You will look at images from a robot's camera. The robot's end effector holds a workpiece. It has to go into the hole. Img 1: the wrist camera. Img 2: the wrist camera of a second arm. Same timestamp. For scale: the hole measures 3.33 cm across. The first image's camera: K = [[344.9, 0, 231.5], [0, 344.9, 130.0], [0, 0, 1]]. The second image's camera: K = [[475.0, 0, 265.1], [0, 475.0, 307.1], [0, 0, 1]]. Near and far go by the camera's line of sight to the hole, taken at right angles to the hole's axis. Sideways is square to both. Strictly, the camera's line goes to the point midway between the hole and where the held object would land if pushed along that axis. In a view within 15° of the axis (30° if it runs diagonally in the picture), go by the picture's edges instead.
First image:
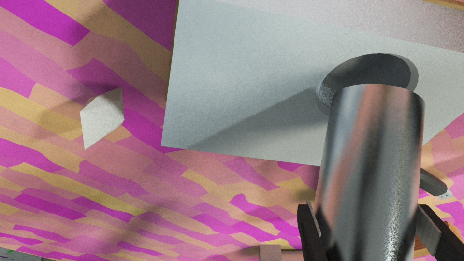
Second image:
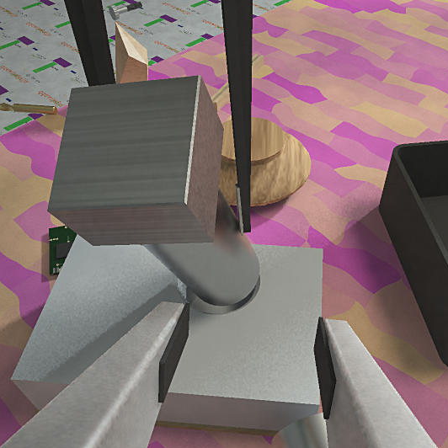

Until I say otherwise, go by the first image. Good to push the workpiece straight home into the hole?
No. Tilt the workpiece's tail end 21 degrees right and 10 degrees closer to the camera, pivoting on its tip. Move the workpiece 2.3 mm left and 1.6 mm closer to the camera. Then guide it straight in.
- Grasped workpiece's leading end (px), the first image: (376, 104)
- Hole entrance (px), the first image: (364, 90)
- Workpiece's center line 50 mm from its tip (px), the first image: (358, 243)
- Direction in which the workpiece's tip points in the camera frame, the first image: [0.24, -0.93, 0.30]
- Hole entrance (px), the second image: (218, 281)
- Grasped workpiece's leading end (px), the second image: (224, 271)
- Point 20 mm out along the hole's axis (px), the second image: (215, 250)
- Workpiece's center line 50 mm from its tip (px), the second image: (184, 219)
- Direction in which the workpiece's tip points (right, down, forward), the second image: [0.19, 0.28, 0.94]
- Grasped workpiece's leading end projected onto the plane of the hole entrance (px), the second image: (225, 281)
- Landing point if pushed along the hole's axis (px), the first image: (371, 91)
